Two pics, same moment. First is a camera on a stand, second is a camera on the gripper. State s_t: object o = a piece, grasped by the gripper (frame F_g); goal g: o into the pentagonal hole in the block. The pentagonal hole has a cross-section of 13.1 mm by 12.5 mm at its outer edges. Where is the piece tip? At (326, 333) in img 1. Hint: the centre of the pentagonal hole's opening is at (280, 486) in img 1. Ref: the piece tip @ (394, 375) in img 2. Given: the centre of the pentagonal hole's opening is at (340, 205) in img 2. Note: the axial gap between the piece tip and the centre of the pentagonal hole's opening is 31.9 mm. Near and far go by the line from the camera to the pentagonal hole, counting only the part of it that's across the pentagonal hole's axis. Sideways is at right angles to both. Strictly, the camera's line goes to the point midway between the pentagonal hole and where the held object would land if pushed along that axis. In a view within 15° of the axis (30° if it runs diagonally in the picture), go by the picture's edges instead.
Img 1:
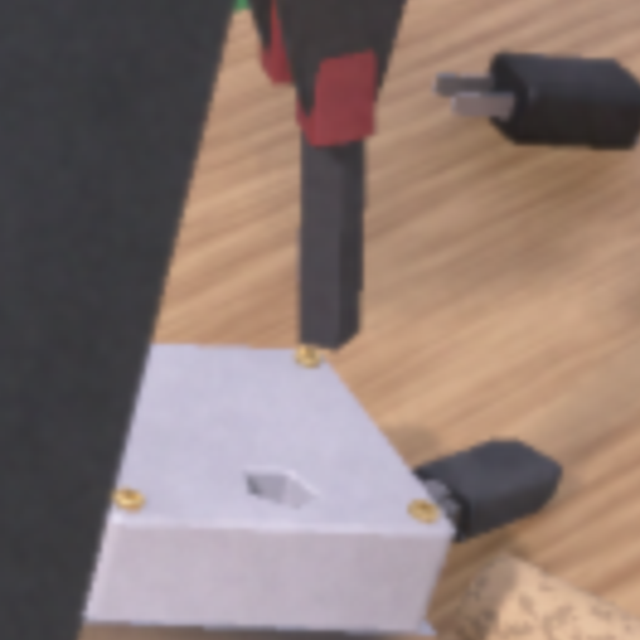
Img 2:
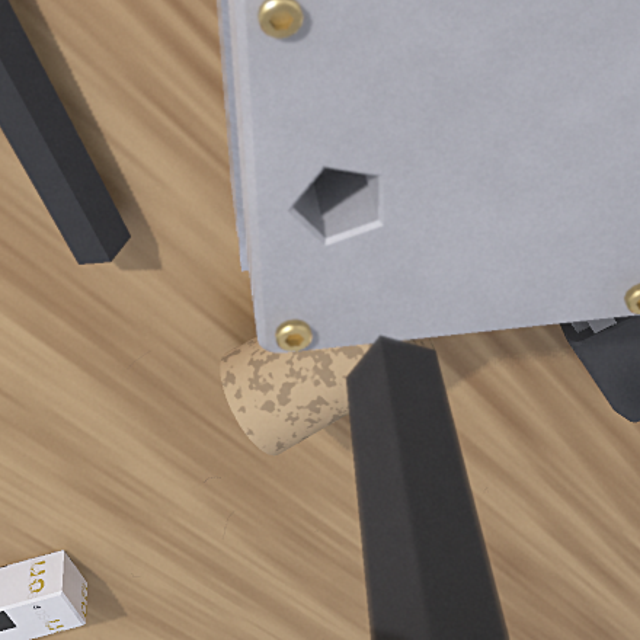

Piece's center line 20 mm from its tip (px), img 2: (413, 477)
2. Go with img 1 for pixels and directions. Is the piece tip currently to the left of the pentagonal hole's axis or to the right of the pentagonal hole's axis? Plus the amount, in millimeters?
0 mm
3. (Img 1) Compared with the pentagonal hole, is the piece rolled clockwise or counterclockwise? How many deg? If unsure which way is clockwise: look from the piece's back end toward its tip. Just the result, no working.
2 deg clockwise
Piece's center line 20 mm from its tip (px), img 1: (328, 244)
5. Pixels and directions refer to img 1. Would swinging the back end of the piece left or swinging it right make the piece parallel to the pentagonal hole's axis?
Right
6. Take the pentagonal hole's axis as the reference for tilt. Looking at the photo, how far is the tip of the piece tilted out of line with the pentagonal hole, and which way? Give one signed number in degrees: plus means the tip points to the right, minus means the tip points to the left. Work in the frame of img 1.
12°
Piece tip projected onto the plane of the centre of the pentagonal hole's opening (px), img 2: (351, 206)
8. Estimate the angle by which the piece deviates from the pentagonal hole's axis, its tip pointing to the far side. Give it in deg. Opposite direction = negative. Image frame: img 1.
14
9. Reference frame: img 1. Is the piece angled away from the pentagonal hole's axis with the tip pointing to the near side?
No
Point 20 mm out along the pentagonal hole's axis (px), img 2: (365, 303)
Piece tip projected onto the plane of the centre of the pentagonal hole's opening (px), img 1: (279, 482)
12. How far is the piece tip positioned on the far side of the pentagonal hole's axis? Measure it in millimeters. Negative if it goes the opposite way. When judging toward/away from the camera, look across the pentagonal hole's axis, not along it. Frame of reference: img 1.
2
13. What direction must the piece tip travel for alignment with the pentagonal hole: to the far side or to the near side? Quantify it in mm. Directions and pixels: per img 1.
2 mm to the near side
